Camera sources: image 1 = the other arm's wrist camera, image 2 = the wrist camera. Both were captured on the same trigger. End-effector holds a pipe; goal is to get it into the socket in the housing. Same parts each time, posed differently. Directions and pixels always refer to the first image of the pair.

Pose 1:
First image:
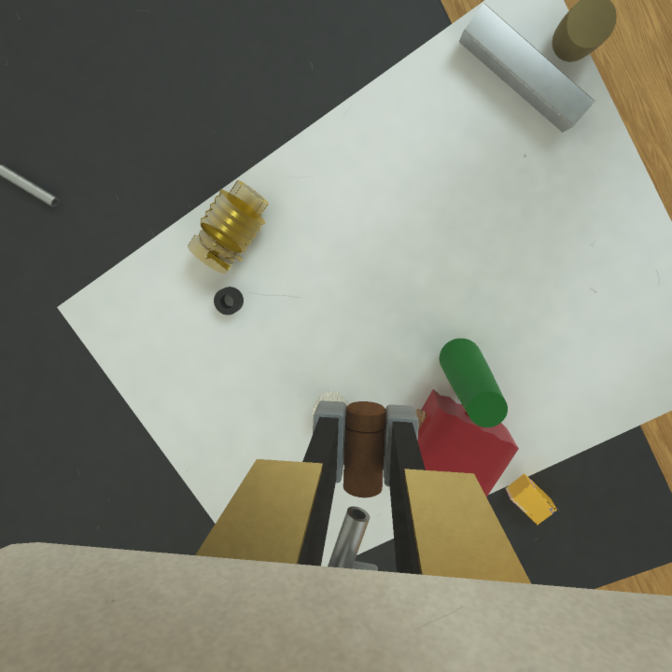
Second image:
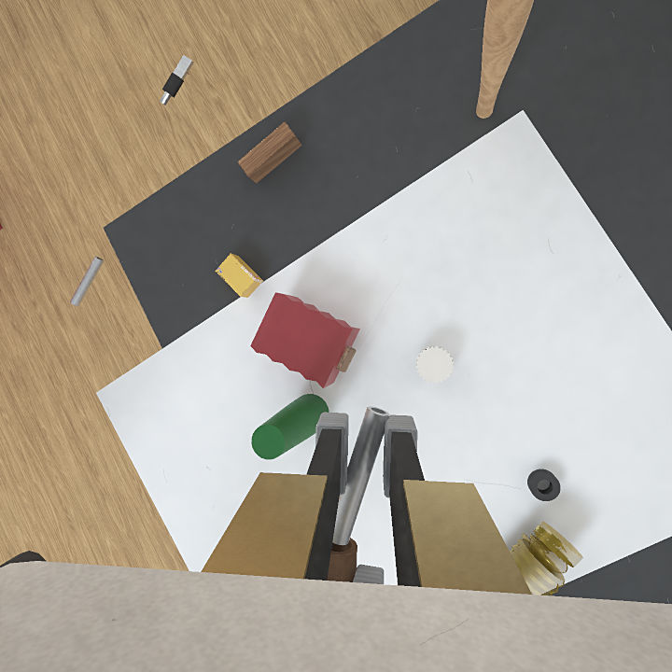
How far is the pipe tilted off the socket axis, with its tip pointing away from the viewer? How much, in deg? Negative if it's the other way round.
-3
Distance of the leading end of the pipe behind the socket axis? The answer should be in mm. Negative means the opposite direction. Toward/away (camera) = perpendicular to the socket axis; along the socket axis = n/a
-7
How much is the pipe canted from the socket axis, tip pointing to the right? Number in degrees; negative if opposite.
15
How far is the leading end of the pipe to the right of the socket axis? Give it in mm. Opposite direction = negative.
-1

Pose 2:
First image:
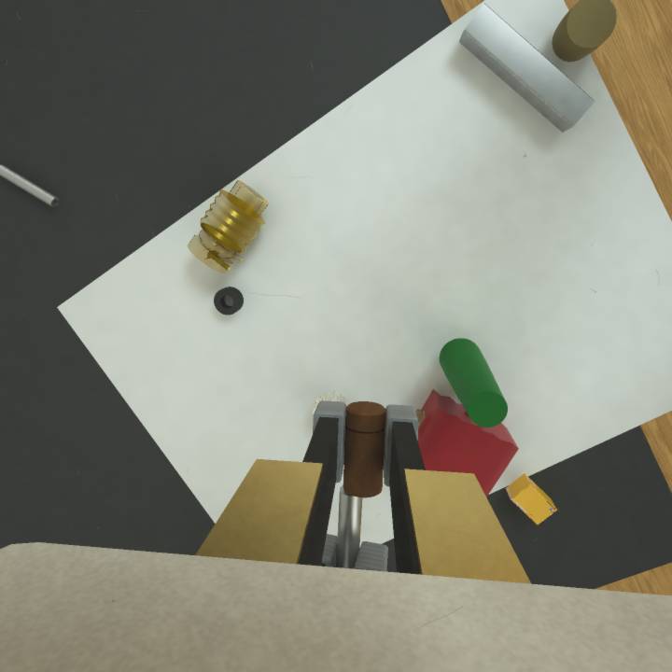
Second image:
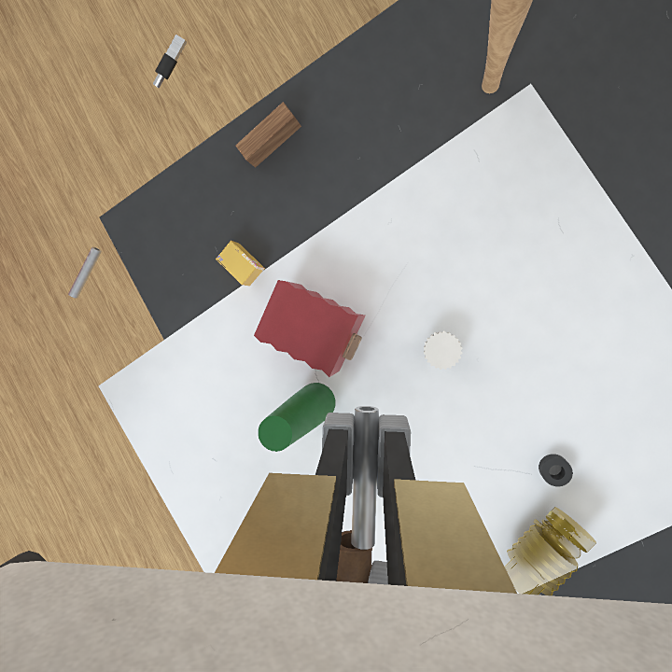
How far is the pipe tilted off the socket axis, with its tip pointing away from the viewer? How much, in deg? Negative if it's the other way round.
-2
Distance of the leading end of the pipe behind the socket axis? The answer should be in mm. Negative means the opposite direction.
-1
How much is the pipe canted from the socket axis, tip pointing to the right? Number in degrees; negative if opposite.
1
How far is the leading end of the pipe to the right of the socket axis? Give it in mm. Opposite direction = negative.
-4

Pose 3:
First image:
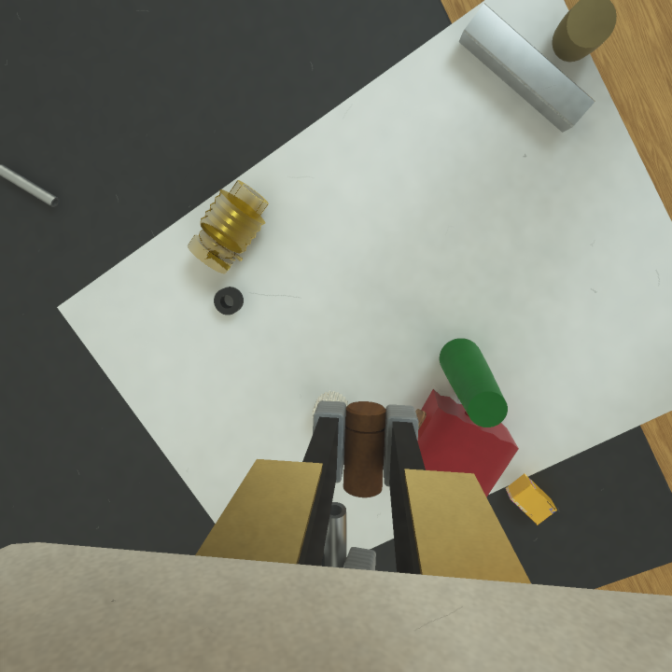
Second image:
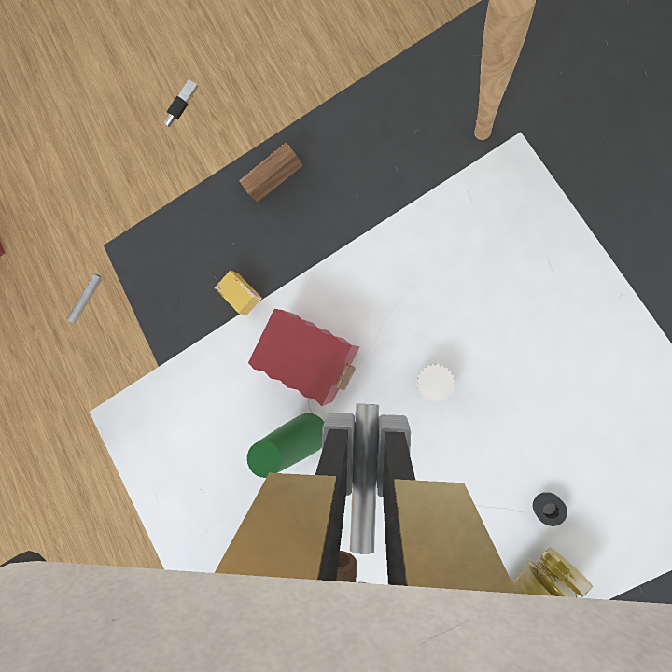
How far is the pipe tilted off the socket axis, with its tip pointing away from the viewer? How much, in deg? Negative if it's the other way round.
-11
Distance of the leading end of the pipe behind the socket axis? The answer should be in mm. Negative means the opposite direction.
-4
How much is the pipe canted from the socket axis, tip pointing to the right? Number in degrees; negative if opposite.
-2
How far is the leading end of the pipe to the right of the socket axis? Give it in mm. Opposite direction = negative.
-10

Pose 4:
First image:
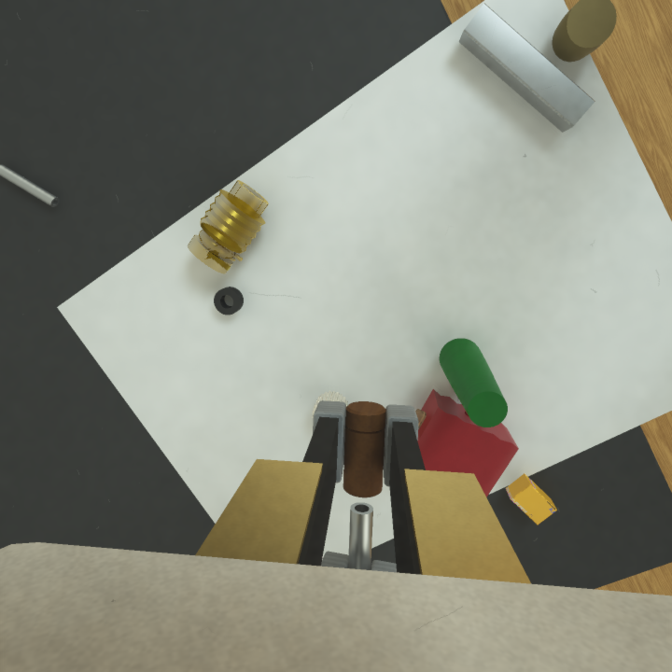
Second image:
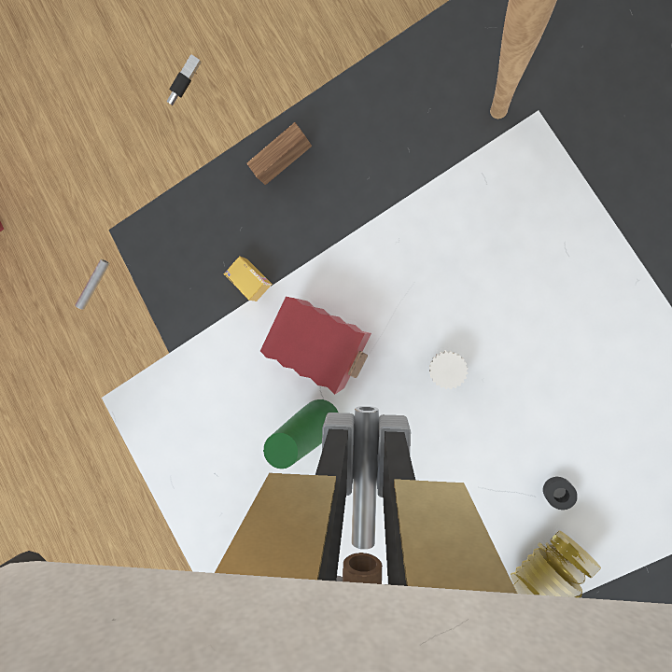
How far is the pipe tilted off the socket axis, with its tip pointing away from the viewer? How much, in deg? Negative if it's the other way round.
0
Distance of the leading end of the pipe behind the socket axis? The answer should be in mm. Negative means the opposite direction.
0
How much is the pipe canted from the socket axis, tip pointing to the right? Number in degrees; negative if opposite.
0
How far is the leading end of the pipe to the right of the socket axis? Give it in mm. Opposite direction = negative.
0

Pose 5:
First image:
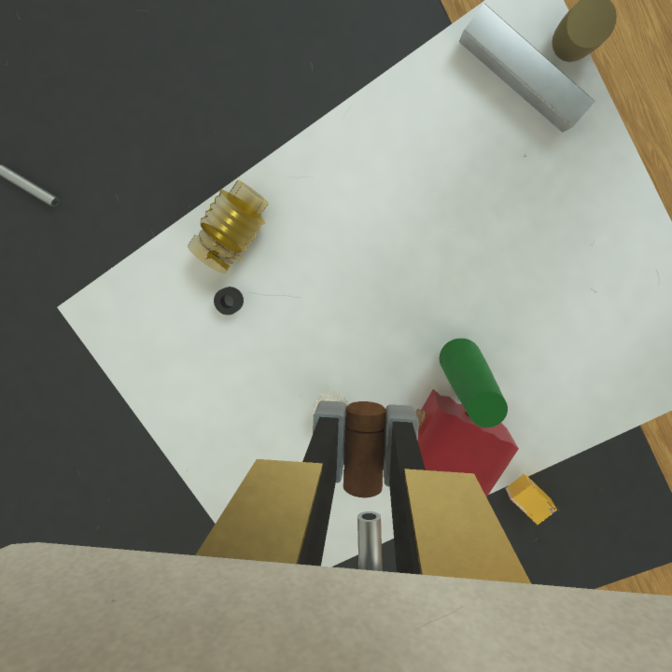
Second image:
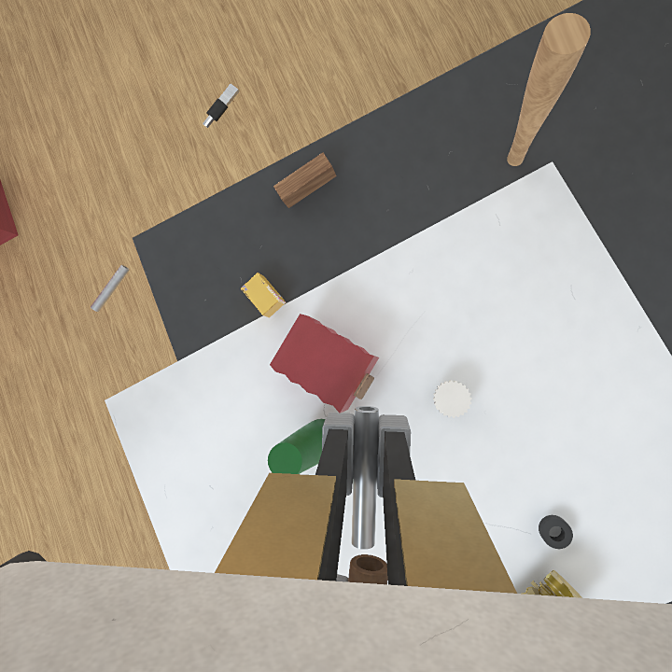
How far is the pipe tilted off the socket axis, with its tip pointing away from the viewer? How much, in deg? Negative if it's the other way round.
6
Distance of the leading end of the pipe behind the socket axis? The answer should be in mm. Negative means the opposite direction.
-4
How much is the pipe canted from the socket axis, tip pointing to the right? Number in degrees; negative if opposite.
-4
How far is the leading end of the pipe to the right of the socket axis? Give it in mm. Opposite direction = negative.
3
